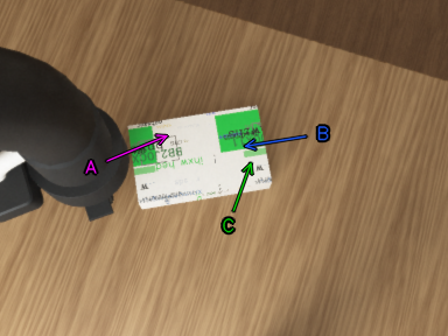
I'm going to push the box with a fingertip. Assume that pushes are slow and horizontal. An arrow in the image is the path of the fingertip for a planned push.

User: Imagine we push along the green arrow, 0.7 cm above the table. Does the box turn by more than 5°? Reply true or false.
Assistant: true
